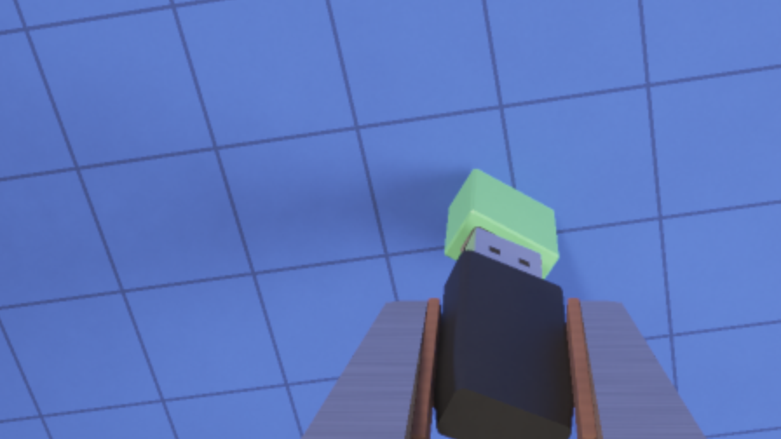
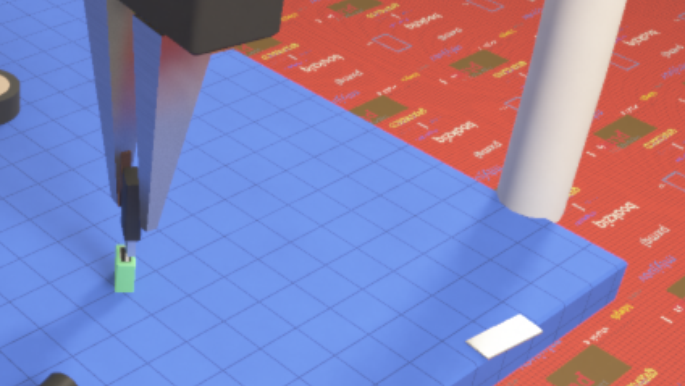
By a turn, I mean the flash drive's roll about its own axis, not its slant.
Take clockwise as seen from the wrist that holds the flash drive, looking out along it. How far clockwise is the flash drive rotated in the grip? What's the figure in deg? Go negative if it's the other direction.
25.1
